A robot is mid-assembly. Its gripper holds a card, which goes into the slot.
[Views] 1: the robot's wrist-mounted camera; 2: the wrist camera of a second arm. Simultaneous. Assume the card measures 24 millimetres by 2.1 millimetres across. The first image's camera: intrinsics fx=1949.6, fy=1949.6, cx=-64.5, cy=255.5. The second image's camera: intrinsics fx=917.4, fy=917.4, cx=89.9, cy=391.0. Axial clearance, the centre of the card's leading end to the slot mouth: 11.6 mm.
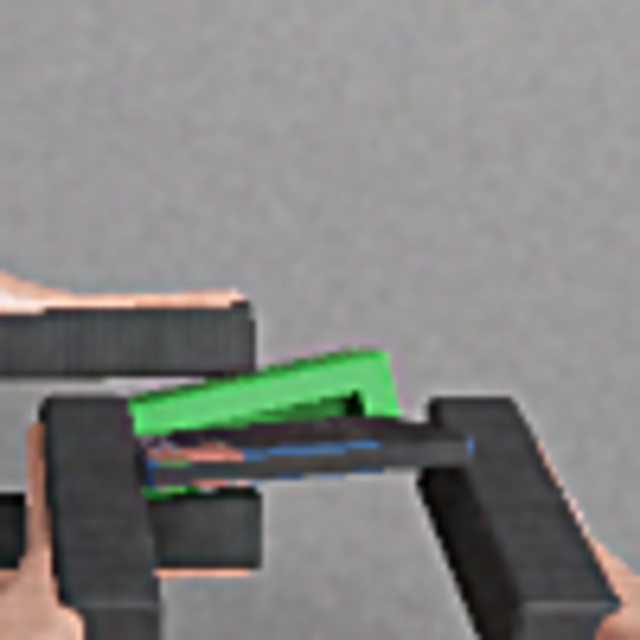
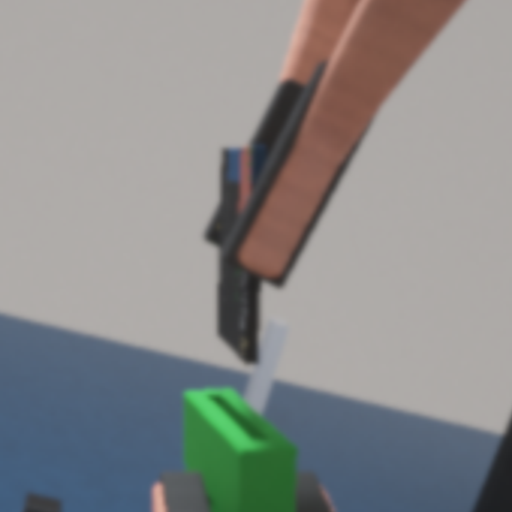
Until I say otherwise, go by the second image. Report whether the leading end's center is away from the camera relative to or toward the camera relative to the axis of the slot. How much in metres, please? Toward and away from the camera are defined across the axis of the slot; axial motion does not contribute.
Toward, 0.0001 m

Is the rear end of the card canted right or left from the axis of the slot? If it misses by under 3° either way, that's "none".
none

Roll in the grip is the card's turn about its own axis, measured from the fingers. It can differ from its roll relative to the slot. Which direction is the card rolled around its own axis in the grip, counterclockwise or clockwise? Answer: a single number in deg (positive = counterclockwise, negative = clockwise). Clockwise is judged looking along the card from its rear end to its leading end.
+5

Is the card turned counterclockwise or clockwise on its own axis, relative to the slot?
Clockwise

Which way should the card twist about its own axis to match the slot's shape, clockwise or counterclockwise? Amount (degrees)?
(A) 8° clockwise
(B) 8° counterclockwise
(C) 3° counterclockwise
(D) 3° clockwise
B
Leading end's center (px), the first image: (249, 435)
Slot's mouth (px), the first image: (237, 431)
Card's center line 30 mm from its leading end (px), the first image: (307, 461)
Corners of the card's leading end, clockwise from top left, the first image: (115, 434), (380, 412), (382, 436), (117, 457)
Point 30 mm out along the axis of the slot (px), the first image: (272, 451)
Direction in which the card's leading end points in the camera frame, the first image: [0.01, 0.03, 1.00]
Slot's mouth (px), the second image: (235, 416)
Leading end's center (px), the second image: (235, 349)
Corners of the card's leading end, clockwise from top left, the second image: (216, 335), (228, 334), (258, 365), (244, 365)
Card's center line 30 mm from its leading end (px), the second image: (241, 160)
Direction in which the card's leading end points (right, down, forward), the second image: [0.01, 0.97, 0.25]
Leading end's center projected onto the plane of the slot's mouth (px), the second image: (234, 416)
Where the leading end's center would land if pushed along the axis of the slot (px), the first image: (236, 428)
